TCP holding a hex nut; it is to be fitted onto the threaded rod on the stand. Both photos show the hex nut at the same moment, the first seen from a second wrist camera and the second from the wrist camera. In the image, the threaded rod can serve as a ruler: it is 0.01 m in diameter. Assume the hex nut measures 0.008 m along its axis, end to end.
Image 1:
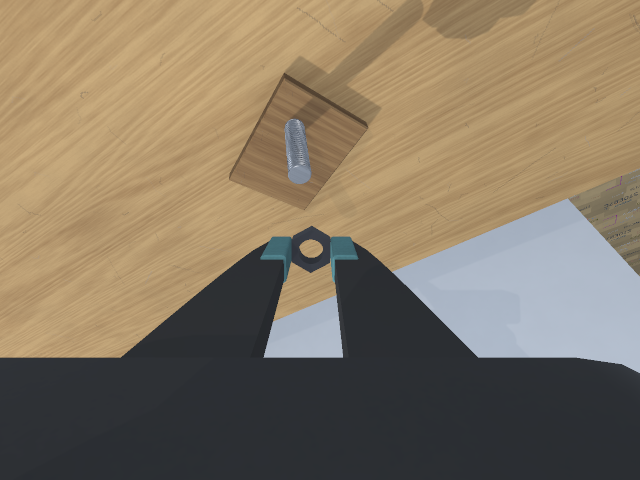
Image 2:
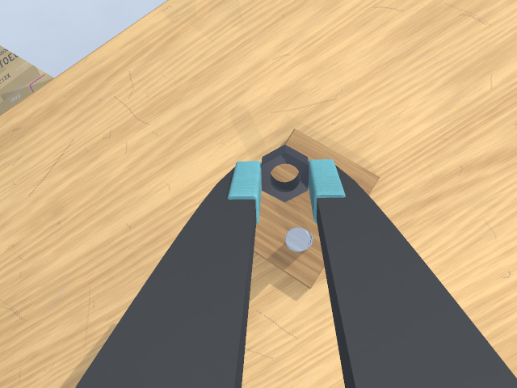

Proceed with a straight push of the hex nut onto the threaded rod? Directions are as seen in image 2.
Not yet. Swing the hex nut's back end 6° left and 32° up in the image, pivoting on its leading end. Move the hex nut 0.0031 m right and 0.0251 m down in the image. Then guide it straight on.

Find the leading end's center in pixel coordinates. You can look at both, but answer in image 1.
(311, 246)

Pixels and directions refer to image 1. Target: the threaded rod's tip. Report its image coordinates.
(299, 175)

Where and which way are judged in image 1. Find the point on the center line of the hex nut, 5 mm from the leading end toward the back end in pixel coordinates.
(311, 249)

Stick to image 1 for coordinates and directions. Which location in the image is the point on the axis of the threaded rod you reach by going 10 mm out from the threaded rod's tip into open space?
(301, 190)

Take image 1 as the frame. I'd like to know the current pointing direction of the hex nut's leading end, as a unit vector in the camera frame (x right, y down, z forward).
[0.00, -0.26, 0.97]

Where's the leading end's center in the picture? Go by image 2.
(284, 168)

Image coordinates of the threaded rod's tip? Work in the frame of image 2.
(297, 239)

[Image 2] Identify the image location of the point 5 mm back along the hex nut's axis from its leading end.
(284, 174)

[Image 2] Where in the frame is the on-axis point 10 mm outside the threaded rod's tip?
(295, 239)

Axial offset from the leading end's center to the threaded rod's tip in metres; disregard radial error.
0.0176 m

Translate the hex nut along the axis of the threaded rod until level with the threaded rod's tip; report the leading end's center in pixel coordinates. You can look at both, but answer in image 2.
(289, 176)

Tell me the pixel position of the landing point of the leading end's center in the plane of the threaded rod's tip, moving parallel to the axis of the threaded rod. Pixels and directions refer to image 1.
(308, 218)
